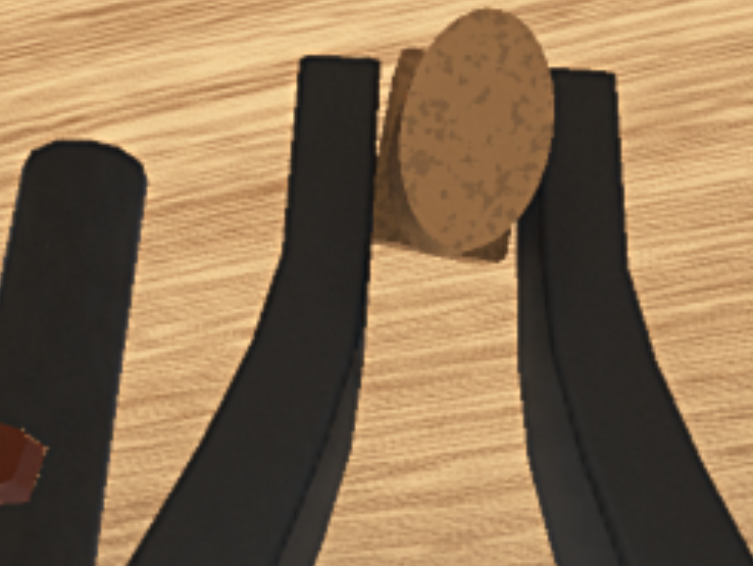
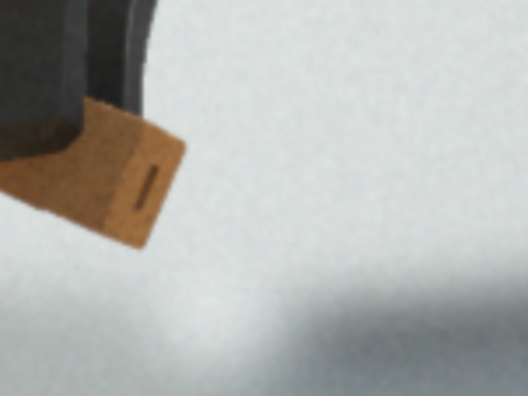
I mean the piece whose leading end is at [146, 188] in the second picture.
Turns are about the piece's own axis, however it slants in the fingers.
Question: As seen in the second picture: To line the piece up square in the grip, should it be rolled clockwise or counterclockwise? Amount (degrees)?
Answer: Clockwise, 8°
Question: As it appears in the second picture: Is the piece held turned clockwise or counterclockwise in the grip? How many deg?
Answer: Counterclockwise, 8°
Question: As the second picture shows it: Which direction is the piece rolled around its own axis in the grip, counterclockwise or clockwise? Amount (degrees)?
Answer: Counterclockwise, 8°
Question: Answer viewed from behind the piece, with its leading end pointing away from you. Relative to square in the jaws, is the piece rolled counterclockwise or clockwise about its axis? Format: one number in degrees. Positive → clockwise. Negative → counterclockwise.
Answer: 8
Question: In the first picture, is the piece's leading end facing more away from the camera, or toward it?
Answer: Away
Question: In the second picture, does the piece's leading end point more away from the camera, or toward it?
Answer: Toward
